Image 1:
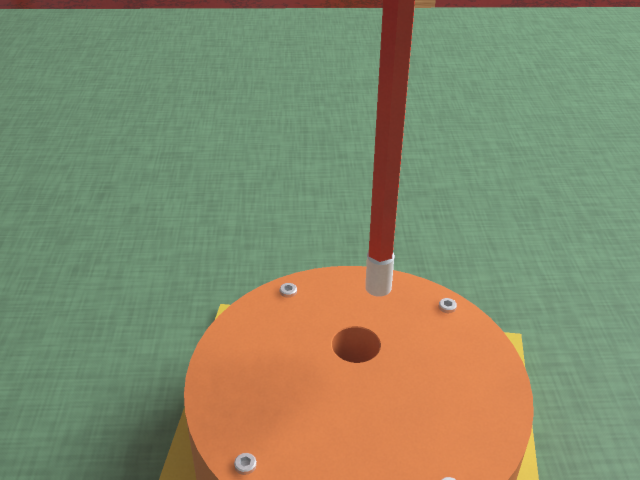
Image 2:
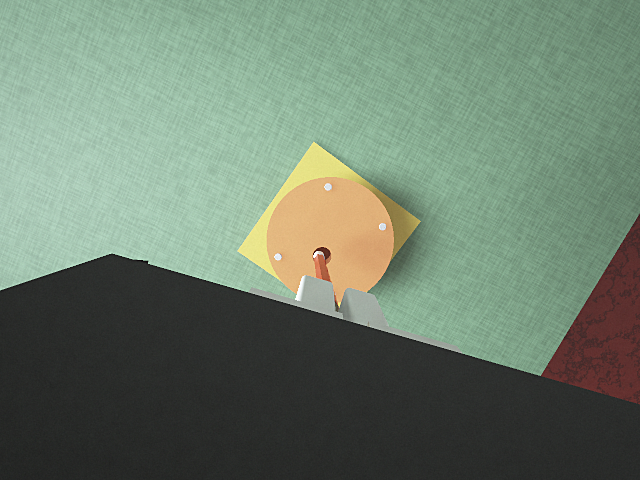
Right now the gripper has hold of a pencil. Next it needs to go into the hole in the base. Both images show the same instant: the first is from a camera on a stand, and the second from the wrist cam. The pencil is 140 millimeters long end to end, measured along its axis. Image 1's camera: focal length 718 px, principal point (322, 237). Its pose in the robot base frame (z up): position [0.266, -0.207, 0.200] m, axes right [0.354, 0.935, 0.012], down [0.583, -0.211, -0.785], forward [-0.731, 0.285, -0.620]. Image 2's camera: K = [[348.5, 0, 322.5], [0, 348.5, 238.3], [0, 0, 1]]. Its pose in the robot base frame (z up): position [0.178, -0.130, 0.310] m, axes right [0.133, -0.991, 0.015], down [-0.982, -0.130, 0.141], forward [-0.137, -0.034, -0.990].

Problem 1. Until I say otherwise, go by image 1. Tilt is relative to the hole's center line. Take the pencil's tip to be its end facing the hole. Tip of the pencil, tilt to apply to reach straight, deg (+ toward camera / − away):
2°
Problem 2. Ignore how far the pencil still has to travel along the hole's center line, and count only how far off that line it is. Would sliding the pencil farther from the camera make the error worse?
No
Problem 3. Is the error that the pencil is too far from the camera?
No
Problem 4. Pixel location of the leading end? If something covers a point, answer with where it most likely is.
(378, 289)
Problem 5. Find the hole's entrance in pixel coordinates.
(355, 344)
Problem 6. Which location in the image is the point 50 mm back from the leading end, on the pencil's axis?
(389, 140)
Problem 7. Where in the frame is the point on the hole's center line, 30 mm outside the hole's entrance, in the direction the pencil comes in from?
(360, 270)
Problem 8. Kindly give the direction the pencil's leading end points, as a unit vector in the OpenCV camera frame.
[0.00, 0.76, 0.65]
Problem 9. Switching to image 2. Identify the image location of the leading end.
(318, 255)
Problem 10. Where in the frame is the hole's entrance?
(322, 256)
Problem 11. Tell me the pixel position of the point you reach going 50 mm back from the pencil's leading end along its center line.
(321, 269)
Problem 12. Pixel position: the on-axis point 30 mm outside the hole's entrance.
(322, 264)
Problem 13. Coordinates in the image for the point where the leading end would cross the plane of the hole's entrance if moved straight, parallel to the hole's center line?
(318, 249)
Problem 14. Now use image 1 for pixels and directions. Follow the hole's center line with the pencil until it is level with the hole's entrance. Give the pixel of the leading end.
(373, 352)
